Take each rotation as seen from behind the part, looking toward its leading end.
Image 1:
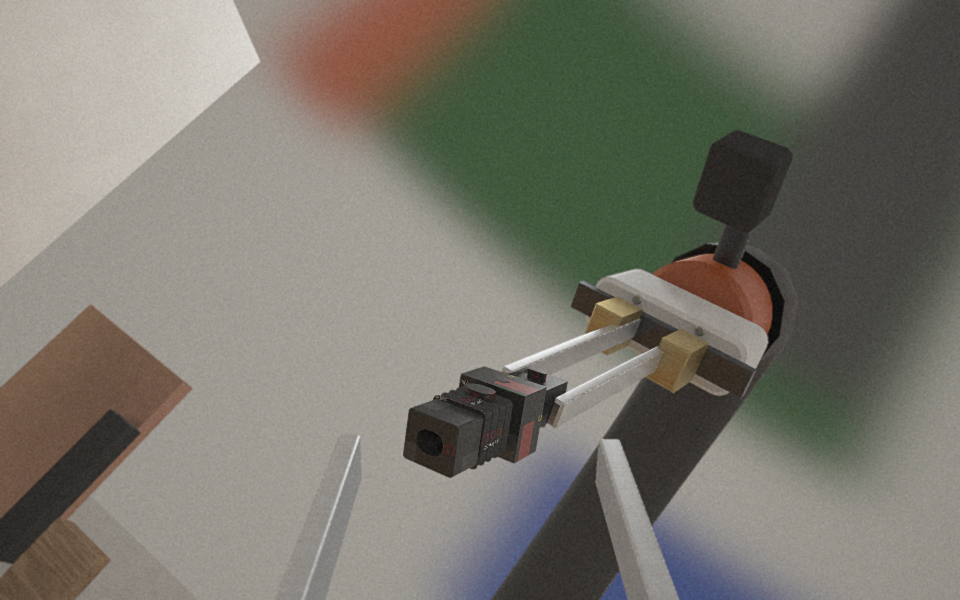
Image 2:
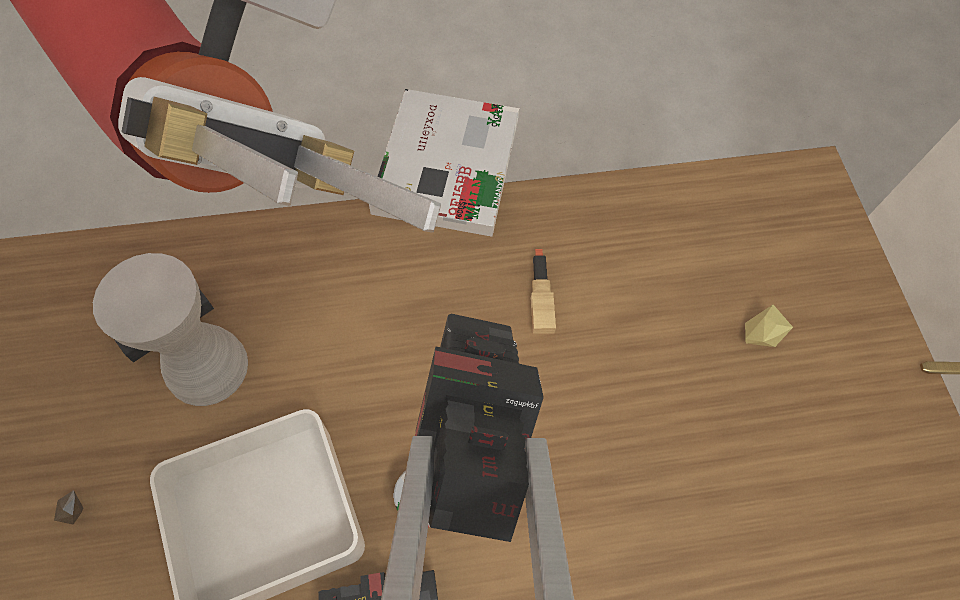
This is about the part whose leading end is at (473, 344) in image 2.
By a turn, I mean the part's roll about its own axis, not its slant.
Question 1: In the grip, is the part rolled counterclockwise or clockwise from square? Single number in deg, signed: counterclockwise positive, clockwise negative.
-12.5

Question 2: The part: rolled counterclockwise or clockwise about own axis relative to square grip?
Clockwise

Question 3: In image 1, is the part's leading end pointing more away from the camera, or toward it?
Toward
